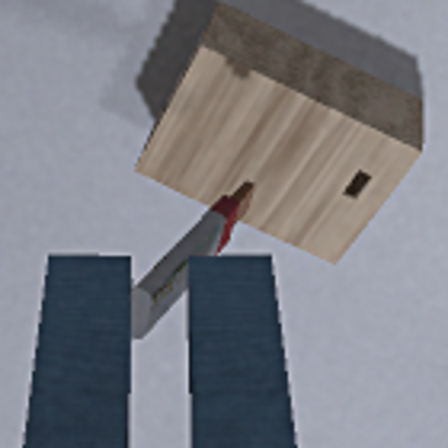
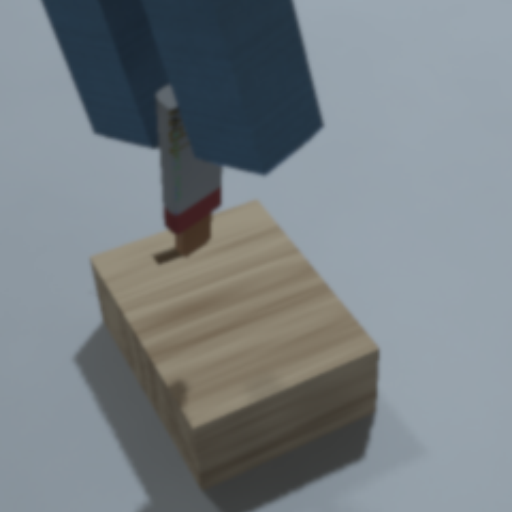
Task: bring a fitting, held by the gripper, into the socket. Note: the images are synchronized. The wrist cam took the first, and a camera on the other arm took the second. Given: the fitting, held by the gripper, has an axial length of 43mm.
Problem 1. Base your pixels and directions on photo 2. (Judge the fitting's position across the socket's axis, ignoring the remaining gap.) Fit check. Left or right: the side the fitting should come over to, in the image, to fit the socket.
Left
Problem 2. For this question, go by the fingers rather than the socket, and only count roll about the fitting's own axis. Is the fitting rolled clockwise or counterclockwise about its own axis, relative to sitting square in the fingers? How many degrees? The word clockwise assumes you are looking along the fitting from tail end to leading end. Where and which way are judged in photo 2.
Clockwise, 12.3 degrees
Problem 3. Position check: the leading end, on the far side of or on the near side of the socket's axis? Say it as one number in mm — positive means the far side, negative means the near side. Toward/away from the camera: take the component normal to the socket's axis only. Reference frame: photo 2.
-23.2
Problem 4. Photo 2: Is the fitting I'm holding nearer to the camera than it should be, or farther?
It's nearer than it should be.
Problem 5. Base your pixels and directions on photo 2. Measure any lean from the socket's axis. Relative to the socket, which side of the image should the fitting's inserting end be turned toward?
Right
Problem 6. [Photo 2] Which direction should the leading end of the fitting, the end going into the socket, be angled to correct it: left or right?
right
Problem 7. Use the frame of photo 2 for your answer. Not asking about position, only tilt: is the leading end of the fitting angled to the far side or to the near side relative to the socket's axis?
Far side
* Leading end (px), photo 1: (249, 192)
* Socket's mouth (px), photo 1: (357, 185)
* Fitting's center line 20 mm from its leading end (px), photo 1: (203, 243)
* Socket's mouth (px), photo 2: (171, 254)
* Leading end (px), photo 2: (193, 247)
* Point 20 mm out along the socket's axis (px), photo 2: (161, 176)
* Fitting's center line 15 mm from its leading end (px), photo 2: (192, 199)
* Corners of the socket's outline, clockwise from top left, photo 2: (152, 255), (184, 244), (190, 252), (158, 264)
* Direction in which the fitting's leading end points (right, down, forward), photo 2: [-0.13, 0.50, 0.85]
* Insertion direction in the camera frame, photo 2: [-0.03, 0.73, 0.69]
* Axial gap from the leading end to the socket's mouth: 21.4 mm
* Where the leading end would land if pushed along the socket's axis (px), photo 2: (203, 332)
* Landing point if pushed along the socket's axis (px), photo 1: (267, 127)
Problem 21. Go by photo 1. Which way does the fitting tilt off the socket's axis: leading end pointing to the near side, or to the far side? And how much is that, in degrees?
Far side, 8.4 degrees
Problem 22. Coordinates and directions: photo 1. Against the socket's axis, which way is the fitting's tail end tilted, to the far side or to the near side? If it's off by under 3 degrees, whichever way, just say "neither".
Near side
